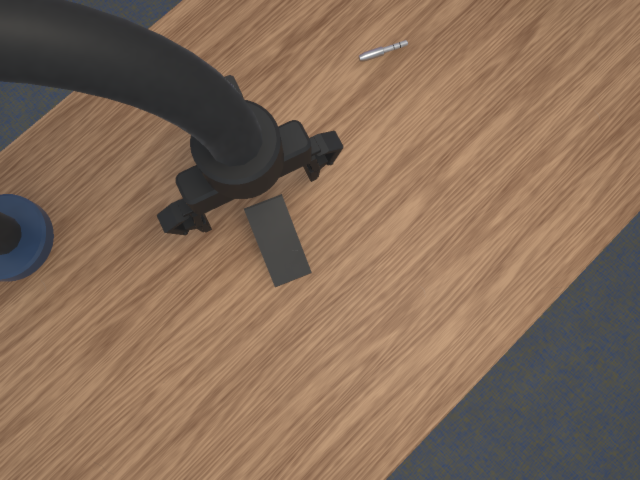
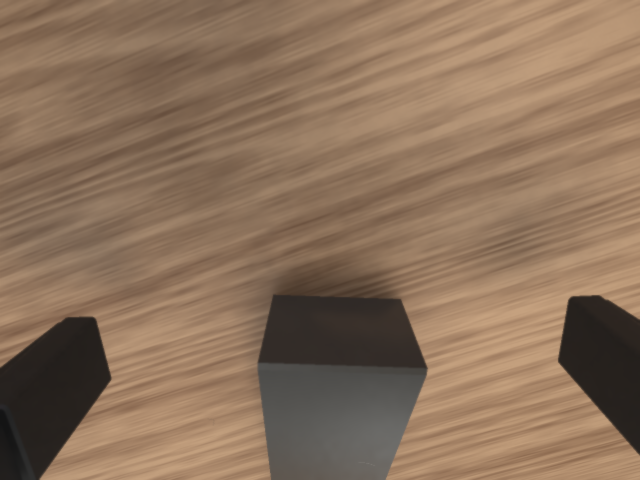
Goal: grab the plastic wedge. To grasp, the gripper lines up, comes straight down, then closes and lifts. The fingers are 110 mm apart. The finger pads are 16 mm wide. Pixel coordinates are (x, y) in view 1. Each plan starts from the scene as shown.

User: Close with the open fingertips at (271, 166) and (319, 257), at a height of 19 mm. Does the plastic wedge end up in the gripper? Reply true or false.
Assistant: false

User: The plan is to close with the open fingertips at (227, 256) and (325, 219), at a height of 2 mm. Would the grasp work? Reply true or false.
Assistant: true

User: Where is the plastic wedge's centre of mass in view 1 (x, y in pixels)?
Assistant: (274, 232)

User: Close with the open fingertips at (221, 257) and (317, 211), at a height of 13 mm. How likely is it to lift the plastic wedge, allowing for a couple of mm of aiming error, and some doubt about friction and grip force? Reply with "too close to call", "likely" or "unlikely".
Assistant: likely

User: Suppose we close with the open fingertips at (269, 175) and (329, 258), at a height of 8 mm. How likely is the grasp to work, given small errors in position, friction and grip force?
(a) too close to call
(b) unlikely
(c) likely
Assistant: b

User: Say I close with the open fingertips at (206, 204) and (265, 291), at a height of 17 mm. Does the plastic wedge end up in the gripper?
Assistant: No.

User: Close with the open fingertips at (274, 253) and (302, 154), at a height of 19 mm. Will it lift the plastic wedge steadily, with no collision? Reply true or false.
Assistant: false

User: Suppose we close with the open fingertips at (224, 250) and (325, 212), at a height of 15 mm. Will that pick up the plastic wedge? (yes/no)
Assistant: yes

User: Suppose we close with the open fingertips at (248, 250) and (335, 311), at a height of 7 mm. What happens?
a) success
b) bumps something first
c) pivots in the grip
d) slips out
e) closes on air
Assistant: d

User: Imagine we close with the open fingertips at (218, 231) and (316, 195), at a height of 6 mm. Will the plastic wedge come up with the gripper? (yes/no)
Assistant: yes

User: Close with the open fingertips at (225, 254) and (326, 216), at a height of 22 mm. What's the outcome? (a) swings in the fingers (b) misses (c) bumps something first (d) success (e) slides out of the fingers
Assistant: d

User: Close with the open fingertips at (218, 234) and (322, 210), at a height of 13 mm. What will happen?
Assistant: It's held firmly, and lifts cleanly.
